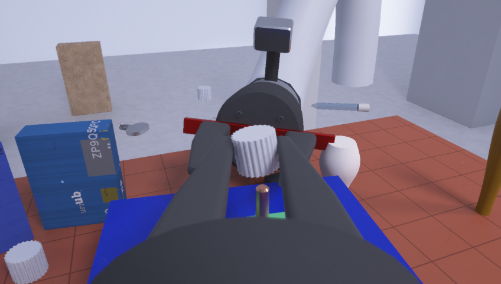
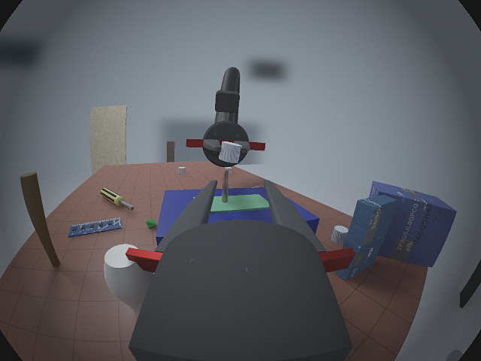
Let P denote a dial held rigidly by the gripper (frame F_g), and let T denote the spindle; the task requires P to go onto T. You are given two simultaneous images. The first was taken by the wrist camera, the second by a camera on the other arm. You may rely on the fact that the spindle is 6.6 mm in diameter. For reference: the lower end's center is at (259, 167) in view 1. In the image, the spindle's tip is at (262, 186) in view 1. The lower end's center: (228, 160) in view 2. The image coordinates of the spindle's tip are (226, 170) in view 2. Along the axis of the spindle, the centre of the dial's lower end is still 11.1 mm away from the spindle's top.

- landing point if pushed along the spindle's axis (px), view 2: (227, 170)
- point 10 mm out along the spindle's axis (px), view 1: (262, 169)
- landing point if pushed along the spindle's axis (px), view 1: (259, 187)
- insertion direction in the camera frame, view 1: [0.00, 0.90, 0.43]
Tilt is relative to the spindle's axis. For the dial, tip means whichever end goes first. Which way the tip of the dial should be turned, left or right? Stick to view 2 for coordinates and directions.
It should be turned to the right.
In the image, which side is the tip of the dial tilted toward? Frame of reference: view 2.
Left
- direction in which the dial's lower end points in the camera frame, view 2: [-0.24, 0.93, 0.29]
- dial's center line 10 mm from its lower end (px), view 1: (255, 147)
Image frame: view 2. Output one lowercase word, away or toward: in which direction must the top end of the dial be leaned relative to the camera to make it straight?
away
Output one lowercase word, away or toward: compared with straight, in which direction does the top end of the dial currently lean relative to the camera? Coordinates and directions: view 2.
toward
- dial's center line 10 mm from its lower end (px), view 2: (230, 150)
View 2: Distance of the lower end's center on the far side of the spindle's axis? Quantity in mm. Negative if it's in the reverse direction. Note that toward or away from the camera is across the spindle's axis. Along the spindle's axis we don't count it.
0.2
